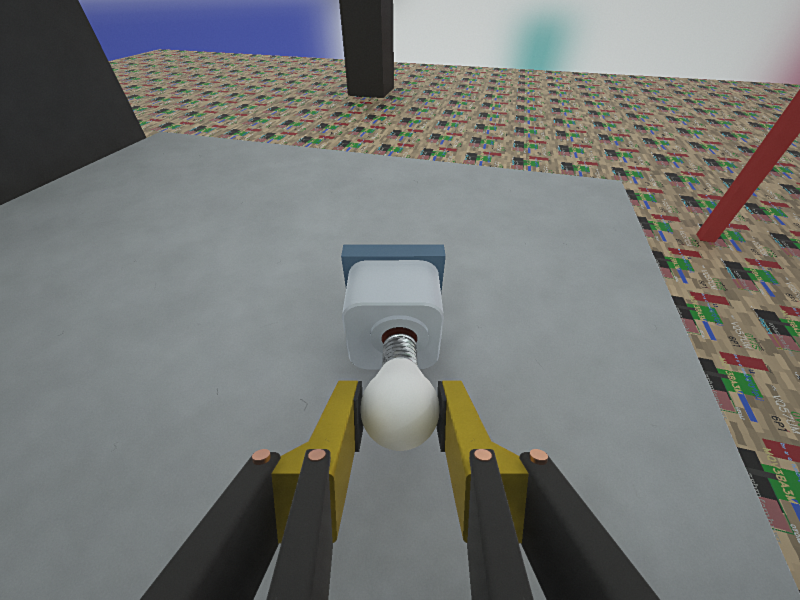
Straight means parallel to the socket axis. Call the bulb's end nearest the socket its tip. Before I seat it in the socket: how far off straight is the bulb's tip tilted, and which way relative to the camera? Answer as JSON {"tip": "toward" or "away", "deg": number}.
{"tip": "away", "deg": 8.8}
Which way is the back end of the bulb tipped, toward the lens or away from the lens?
Toward the lens
